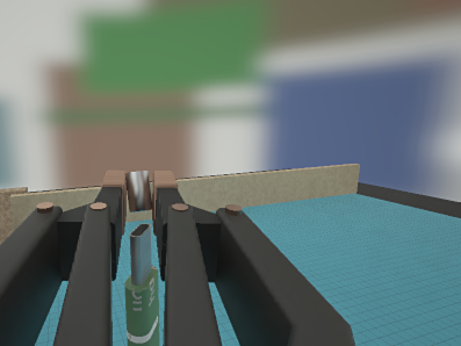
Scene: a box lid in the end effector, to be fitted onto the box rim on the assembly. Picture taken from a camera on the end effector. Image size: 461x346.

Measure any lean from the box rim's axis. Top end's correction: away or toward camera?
toward
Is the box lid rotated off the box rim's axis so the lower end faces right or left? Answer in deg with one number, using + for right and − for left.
+5
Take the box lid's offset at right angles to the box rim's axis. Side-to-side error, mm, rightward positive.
1 mm
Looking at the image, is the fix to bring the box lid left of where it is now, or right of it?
The fix is to bring it left.
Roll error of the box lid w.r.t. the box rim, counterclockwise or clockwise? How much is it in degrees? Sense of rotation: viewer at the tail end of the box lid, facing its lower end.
counterclockwise, 19°
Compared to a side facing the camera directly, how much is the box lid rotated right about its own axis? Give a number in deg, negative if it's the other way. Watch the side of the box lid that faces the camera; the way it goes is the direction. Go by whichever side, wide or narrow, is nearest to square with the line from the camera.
-4
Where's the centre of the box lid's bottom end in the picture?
[141, 209]
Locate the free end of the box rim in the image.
[140, 229]
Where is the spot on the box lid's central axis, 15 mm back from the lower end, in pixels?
[137, 175]
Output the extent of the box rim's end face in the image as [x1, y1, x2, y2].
[129, 223, 150, 237]
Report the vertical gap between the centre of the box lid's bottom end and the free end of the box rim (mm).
9 mm
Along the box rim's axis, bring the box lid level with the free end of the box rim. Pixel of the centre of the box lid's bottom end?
[142, 230]
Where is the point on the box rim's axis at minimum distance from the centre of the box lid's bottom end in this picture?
[139, 209]
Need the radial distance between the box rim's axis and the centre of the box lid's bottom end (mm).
1 mm
